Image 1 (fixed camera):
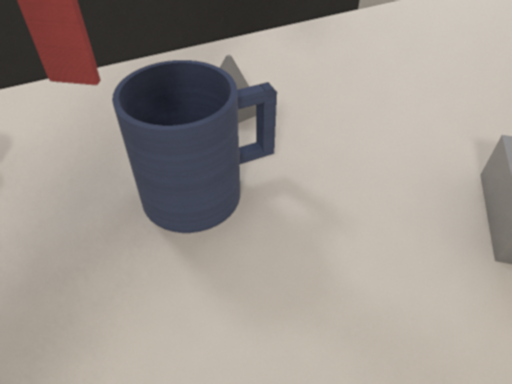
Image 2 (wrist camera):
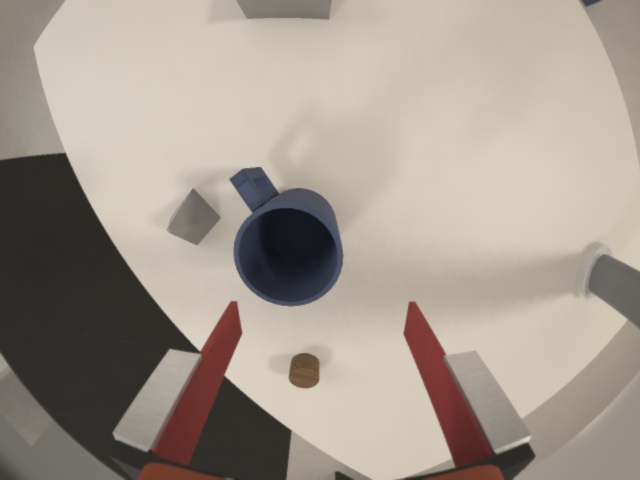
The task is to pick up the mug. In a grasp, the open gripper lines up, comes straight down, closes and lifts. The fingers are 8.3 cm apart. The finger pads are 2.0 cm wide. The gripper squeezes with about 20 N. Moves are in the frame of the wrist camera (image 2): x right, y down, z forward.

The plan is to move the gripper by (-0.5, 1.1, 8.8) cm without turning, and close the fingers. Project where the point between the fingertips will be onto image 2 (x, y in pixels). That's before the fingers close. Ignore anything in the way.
(315, 301)

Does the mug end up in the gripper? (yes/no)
no

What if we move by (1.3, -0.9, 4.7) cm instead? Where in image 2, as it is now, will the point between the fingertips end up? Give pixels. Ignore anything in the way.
(341, 285)

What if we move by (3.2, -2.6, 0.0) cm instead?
(388, 266)
